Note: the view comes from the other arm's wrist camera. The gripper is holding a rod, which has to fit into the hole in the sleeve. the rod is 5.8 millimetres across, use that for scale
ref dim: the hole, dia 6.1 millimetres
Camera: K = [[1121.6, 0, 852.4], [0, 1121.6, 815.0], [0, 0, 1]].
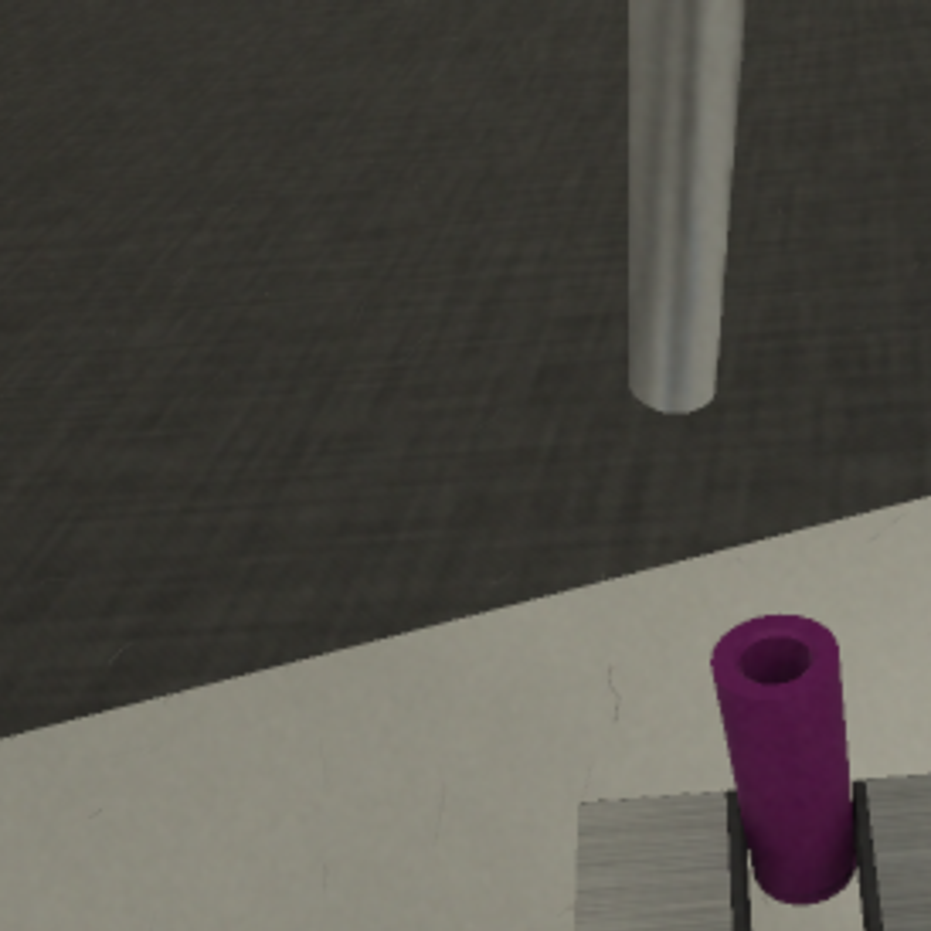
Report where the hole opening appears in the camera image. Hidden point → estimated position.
[774, 655]

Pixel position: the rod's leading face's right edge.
[707, 390]

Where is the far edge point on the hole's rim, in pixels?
[770, 632]

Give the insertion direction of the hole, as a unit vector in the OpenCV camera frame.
[0.06, 0.65, 0.76]

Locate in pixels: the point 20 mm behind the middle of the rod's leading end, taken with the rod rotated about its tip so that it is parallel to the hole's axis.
[605, 42]

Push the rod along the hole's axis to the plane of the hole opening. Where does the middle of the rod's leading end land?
[723, 658]

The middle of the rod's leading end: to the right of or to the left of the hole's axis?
left

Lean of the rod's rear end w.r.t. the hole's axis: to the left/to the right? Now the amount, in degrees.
right, 11 degrees

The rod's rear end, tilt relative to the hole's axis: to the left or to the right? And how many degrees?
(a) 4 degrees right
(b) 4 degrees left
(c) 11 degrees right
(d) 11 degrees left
c

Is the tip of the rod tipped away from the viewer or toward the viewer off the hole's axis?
away

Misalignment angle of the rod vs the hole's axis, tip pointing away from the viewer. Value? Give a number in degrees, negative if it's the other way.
11

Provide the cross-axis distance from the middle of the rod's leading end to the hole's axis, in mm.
4.4 mm
